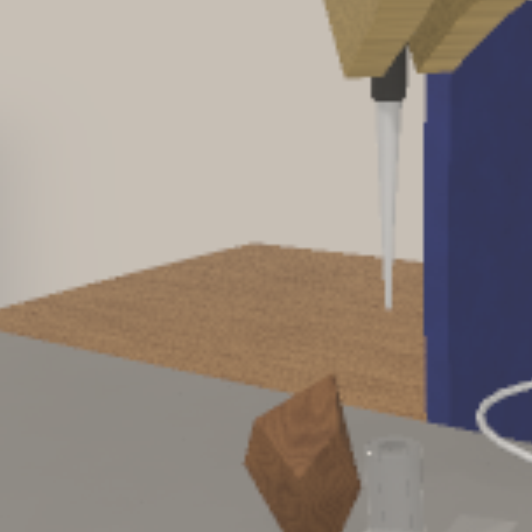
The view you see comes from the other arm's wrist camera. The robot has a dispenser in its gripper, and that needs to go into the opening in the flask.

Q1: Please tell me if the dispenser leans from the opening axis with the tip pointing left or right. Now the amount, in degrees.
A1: 0.2° left

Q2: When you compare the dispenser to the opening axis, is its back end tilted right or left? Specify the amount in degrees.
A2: 0.2° right

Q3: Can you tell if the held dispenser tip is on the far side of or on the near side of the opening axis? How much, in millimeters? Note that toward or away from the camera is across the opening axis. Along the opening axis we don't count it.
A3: Unclear from this view: probably between 7 mm to the near side and 3 mm to the far side. A closer look or another angle would help.

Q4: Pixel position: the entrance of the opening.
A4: [392, 445]

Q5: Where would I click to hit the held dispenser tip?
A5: [388, 308]

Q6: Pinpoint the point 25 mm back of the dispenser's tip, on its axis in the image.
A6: [387, 198]

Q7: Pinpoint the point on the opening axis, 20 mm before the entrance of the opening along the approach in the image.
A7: [389, 363]

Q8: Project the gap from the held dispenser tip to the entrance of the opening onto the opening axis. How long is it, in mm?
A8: 33 mm

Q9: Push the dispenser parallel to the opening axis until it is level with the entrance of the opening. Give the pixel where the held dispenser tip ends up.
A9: [393, 445]
